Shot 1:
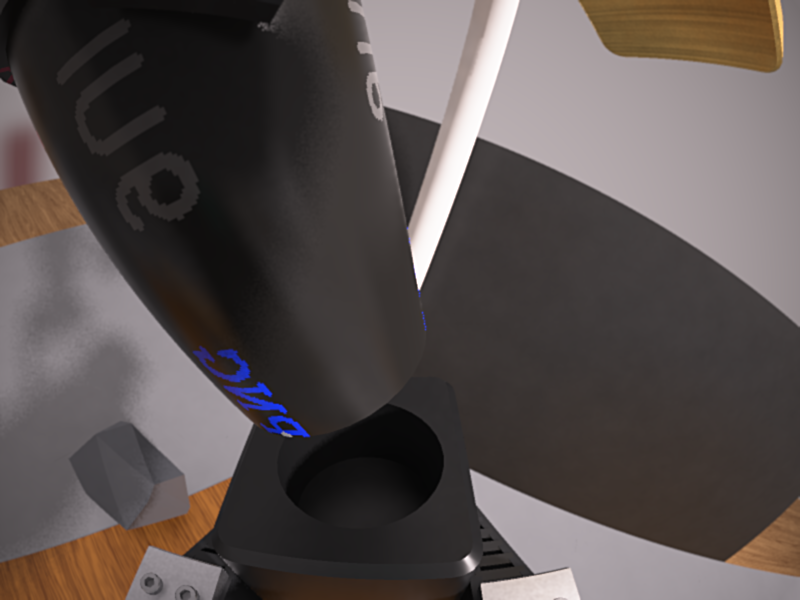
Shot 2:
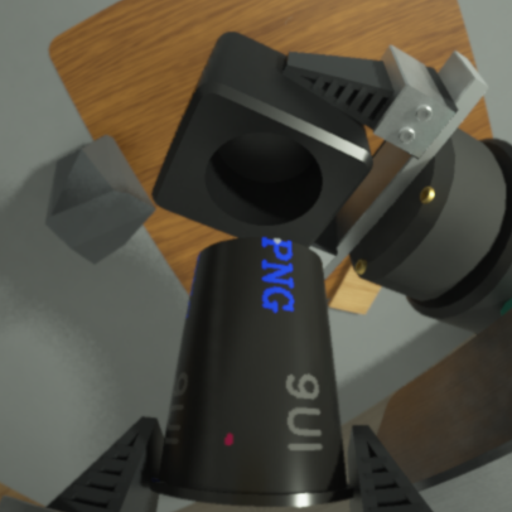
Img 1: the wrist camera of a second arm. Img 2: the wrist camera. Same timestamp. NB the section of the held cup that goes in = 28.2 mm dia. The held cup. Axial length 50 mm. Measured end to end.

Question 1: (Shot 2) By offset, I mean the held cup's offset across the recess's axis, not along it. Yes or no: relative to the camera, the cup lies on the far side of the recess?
Yes
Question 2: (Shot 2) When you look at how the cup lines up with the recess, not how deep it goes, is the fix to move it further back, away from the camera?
No
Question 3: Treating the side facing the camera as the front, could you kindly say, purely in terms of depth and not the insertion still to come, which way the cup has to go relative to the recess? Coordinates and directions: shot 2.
Toward the front
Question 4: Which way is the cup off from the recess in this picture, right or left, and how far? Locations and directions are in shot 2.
Right, 0.8 mm
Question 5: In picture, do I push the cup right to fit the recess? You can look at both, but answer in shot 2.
No
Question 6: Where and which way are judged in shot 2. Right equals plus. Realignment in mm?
-0.8 mm
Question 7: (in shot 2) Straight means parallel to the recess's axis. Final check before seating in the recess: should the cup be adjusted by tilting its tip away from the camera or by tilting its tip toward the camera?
It should be adjusted by tilting its tip 18° away from the camera.
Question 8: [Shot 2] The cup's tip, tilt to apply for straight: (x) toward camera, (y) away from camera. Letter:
y
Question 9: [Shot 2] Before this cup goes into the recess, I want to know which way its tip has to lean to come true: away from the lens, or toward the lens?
Away from the lens
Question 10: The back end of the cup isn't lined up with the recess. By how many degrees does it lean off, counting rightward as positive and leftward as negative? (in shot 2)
+2°
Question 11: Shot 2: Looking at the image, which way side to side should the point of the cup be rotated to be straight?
Right
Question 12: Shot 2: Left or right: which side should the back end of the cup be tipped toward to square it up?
Left
